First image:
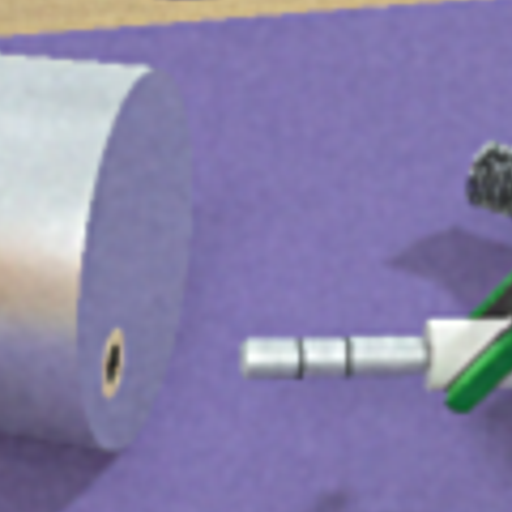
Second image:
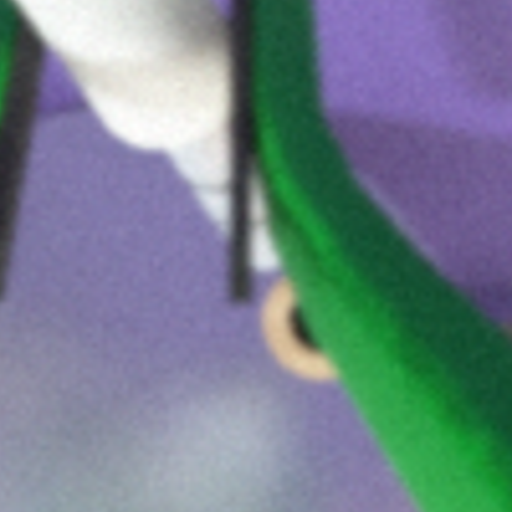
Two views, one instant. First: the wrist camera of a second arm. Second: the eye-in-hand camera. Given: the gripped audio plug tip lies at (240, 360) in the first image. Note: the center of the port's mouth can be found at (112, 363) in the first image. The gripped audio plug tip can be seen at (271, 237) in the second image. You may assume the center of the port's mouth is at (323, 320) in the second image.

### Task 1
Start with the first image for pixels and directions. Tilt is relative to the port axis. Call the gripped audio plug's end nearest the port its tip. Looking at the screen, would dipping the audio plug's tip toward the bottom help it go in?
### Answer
No
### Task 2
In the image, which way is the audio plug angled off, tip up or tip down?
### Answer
Tip down
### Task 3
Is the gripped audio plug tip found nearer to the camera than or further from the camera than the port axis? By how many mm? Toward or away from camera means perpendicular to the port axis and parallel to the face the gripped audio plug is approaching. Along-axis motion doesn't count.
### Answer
further, 4.2 mm
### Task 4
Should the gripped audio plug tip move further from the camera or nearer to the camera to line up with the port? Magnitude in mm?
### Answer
nearer, 4.2 mm
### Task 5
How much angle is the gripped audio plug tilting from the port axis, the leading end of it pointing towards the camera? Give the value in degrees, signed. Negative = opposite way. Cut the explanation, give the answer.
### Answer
13
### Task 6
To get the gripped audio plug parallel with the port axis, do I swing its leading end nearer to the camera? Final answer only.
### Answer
no
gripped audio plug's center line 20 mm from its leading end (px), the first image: (365, 357)
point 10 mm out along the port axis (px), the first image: (171, 372)
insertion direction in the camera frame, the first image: [-0.95, -0.17, 0.26]
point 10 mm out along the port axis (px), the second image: (329, 279)
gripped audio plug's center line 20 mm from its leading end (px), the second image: (207, 135)
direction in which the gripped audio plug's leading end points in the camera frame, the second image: [0.27, 0.54, 0.79]
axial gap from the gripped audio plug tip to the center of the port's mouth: 19.9 mm
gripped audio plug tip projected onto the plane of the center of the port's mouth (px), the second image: (265, 323)
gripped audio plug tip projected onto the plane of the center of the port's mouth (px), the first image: (123, 343)
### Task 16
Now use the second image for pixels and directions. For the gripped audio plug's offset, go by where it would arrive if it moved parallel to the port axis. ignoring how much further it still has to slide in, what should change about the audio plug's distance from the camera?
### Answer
make it farther
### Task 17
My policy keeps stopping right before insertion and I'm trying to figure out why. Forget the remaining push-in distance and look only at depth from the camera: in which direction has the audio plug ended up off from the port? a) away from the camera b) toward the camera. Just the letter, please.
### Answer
b
